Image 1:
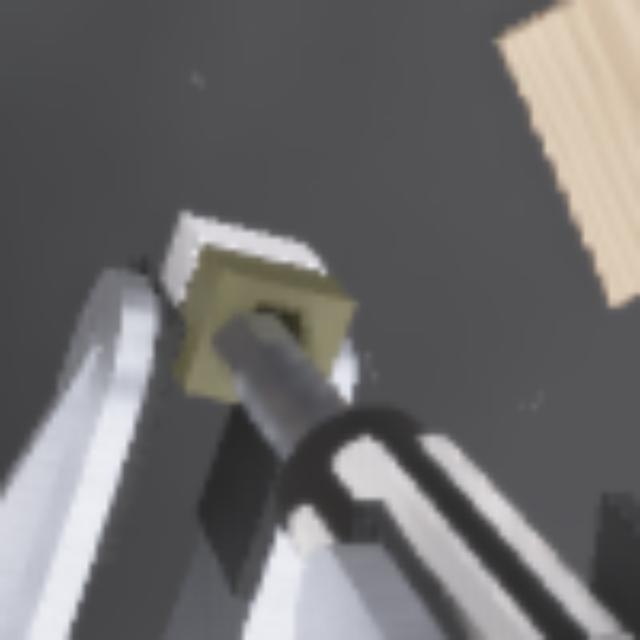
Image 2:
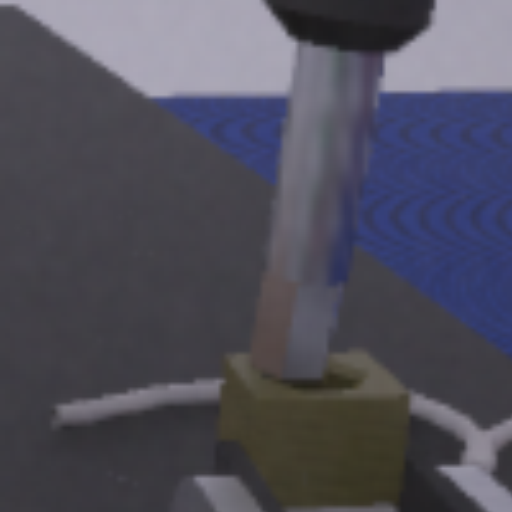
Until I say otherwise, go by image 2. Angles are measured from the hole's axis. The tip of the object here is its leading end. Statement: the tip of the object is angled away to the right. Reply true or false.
false
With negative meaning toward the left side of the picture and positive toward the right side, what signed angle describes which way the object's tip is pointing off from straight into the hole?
-6°
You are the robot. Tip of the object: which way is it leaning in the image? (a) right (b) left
b
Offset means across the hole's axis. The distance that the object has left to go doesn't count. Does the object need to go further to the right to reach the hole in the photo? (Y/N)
Y
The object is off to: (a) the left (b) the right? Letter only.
a
